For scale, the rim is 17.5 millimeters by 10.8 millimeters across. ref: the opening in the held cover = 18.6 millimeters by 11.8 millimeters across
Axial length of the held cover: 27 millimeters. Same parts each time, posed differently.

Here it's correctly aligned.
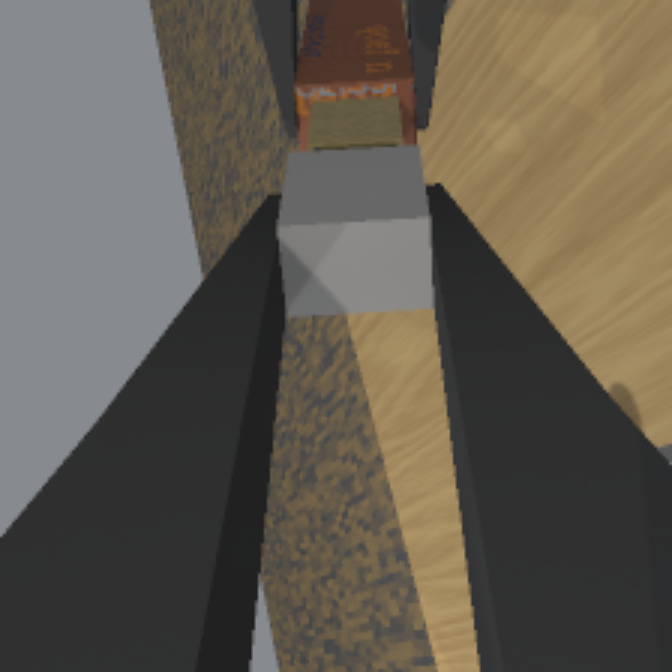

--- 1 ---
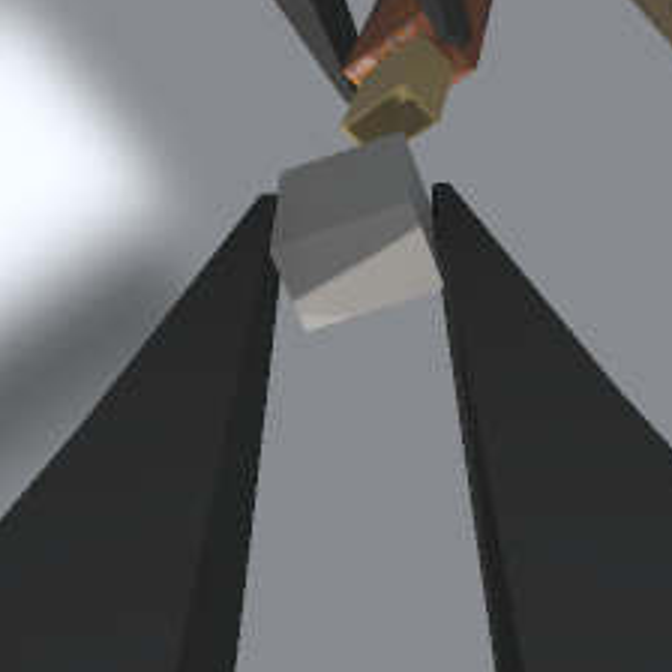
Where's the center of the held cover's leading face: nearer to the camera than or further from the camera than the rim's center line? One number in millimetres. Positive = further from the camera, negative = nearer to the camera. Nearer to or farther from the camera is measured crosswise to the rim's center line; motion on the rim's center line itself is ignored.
-2.3

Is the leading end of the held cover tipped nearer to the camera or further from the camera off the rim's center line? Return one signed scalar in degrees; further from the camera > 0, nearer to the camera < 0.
13.8

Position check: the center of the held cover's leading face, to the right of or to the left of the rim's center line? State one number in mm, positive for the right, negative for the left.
-1.6

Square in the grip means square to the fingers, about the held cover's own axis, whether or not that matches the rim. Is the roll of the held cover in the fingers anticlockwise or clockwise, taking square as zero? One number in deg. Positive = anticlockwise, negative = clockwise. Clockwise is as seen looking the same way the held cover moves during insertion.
16.6
